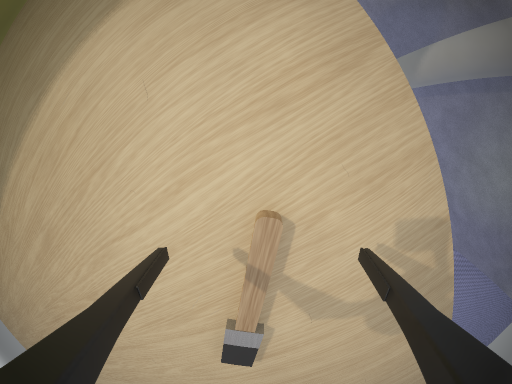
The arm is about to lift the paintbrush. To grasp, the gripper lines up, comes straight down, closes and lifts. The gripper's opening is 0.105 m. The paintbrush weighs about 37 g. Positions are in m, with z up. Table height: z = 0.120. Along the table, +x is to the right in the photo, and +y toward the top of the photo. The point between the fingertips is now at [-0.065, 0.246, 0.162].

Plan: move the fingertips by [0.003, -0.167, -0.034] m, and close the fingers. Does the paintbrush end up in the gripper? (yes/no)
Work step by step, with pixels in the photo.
Open fingertips: [216, 357] and [311, 358]
Their height above the table: 0.008 m
Way in: clear.
The fingers overlap it by 0.004 m from their tips.
Width at the pads: 0.034 m
Once gripped, the pads press on it head-on.
Weight: about 37 g
Center of mass: [246, 321], 0.072 m horizontally from the middle of where it's gripped
The pads can hold that.
Answer: yes

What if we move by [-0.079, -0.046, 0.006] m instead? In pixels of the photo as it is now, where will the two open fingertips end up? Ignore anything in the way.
[89, 294] and [218, 319]
